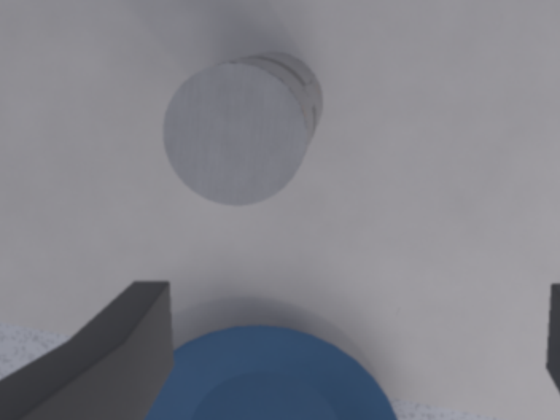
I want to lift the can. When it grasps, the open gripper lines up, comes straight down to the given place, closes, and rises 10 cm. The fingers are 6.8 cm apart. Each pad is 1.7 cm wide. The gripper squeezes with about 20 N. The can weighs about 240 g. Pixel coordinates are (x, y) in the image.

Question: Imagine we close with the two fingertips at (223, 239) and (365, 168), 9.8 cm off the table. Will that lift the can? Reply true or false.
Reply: false
